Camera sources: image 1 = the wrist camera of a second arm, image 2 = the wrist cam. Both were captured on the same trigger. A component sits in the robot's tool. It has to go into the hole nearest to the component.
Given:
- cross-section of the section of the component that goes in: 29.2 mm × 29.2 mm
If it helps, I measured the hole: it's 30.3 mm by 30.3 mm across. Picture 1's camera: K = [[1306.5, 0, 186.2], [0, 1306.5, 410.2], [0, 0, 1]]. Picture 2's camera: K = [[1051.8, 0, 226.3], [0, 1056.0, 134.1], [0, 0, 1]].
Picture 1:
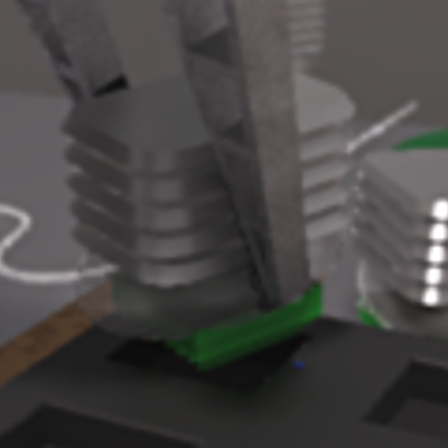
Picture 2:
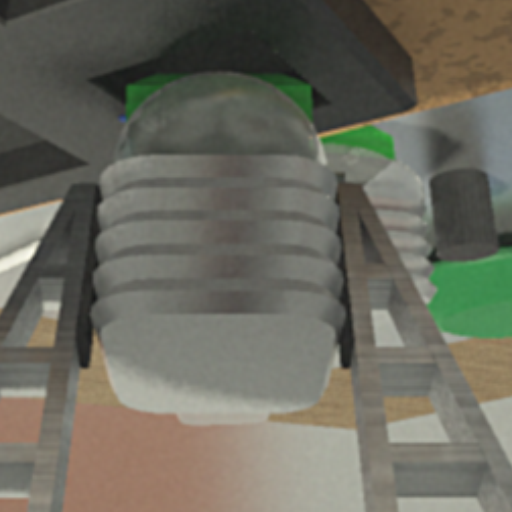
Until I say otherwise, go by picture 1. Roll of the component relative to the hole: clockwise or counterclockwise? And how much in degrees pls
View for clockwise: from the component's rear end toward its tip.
clockwise, 29.1 degrees
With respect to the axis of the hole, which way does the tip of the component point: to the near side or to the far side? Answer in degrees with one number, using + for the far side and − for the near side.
+5.8
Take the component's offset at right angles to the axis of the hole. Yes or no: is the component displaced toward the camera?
No
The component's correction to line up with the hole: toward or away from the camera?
Toward
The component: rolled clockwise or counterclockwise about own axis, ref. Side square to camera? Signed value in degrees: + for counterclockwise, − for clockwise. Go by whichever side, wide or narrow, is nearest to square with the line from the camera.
+34.4
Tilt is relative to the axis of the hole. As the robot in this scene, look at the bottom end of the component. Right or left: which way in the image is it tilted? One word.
right
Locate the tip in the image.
x=217, y=333
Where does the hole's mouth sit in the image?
x=211, y=346
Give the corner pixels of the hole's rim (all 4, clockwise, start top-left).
x=105, y=358, x=177, y=306, x=312, y=335, x=250, y=392
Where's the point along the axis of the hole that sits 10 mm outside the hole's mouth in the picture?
x=213, y=299
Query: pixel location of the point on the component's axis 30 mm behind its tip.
x=210, y=190
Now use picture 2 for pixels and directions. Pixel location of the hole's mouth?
x=213, y=92
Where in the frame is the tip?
x=219, y=107
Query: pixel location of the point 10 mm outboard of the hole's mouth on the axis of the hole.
x=214, y=145
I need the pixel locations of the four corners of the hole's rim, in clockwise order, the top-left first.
x=89, y=79, x=249, y=30, x=329, y=103, x=183, y=142
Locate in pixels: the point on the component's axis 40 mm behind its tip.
x=218, y=326
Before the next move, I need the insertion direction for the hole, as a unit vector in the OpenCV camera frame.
[-0.03, -0.91, 0.41]
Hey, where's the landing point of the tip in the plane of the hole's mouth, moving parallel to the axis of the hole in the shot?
x=219, y=97
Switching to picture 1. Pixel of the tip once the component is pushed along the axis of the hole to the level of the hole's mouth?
x=216, y=342
